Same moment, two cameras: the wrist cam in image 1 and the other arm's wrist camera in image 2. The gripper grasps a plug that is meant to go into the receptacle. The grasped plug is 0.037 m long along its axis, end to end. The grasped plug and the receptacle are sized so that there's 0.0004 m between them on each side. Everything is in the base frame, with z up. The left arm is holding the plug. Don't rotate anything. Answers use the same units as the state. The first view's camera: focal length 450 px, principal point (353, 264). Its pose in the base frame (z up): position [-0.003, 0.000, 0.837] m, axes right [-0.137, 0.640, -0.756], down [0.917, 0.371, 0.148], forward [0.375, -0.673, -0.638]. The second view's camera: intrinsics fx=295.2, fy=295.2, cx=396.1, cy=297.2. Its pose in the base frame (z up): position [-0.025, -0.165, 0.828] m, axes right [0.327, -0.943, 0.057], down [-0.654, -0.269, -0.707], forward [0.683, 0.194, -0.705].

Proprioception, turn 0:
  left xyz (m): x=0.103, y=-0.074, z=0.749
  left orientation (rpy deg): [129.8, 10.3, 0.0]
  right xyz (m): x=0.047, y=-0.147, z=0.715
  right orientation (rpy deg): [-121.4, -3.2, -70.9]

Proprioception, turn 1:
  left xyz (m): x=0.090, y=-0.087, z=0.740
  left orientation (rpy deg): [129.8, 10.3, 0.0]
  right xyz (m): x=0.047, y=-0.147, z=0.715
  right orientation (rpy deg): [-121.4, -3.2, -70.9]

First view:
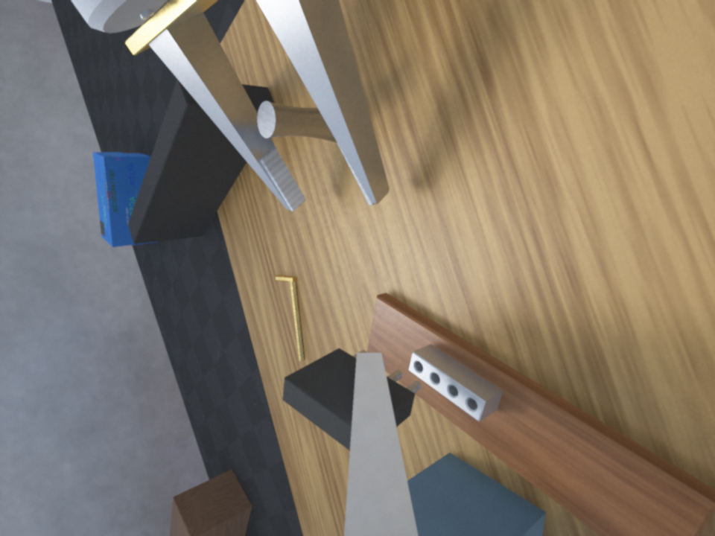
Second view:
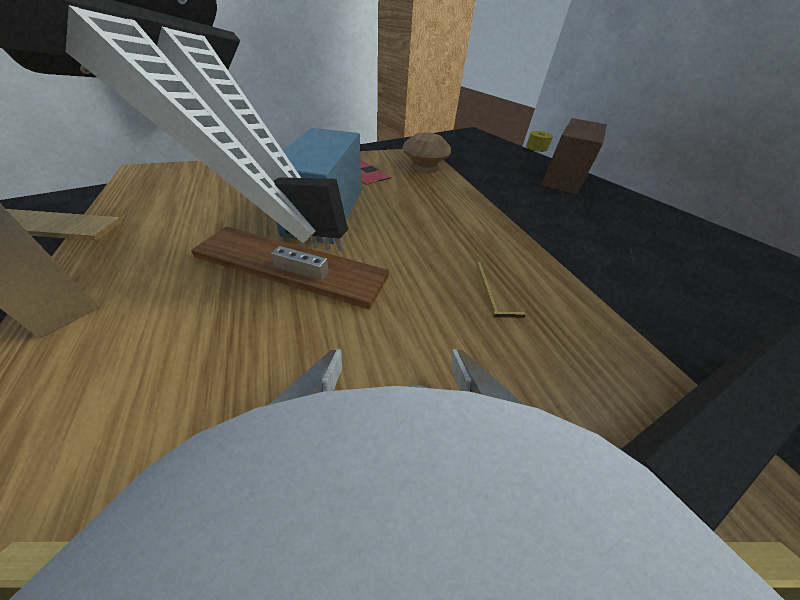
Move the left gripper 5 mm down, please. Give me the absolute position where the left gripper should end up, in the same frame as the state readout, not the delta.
x=0.090, y=-0.087, z=0.735
